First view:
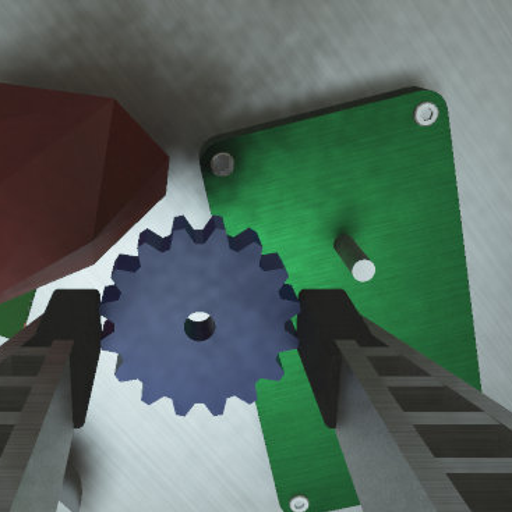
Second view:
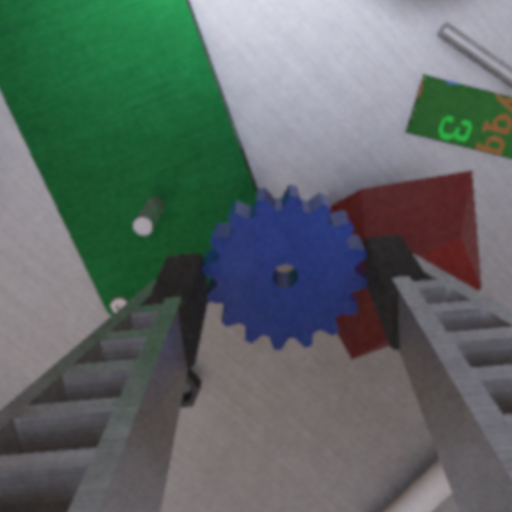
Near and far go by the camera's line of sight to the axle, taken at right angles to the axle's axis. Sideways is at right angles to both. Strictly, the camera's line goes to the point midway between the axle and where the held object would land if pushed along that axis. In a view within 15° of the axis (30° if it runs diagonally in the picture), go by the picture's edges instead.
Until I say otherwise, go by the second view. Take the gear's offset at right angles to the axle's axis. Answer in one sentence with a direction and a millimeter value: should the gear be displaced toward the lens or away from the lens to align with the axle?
It should be displaced 12 mm away from the lens.
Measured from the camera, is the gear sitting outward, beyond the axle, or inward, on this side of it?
Inward
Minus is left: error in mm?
36 mm
